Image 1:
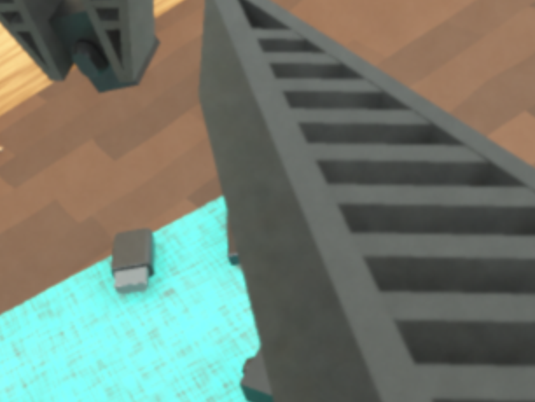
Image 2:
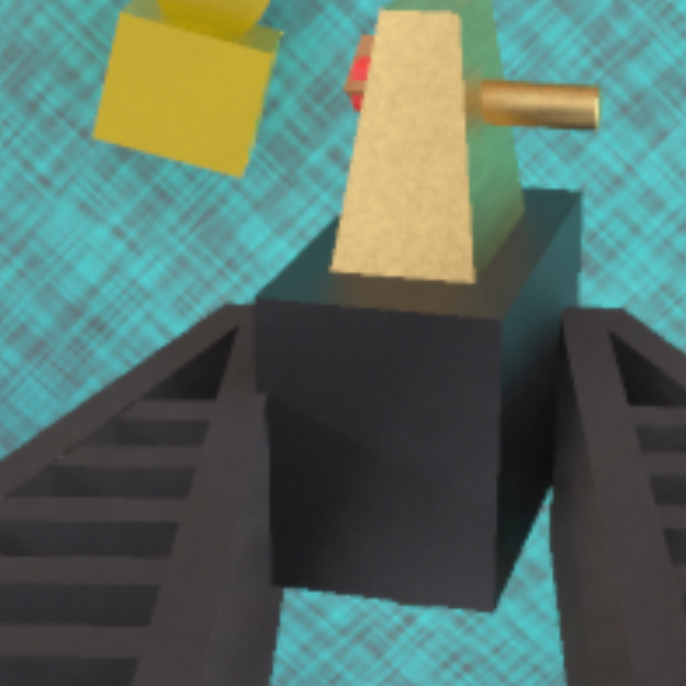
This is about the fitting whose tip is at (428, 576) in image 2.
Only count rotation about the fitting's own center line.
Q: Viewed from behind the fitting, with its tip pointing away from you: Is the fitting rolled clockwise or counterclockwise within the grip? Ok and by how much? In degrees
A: 13° clockwise

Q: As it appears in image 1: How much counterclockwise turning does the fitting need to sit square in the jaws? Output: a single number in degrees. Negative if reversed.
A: -13

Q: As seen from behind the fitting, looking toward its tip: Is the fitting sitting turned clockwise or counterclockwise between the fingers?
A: Clockwise
